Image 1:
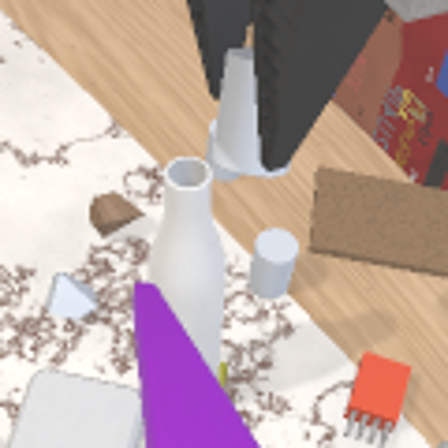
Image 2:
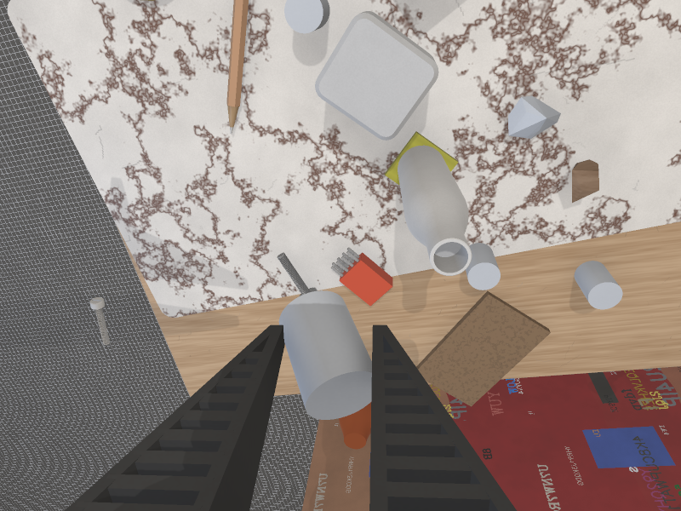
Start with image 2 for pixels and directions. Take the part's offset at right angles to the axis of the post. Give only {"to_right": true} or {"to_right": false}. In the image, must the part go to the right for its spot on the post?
{"to_right": true}

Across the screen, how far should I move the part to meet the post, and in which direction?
43.3 mm to the right

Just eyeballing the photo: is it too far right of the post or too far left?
It's too far left.

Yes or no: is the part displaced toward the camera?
Yes

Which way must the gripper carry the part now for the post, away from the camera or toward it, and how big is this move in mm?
Away from the camera, 6.7 mm.

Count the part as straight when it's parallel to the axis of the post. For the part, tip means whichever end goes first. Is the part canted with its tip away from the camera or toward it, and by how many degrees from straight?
Tip toward the camera, 21.2°

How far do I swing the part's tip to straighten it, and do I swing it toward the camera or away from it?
21.2°, away from the camera

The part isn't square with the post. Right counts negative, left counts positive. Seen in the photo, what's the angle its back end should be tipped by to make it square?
20.2°

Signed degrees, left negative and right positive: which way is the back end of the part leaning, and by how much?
+20.2°

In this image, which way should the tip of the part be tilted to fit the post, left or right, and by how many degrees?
Right, 20.2 degrees
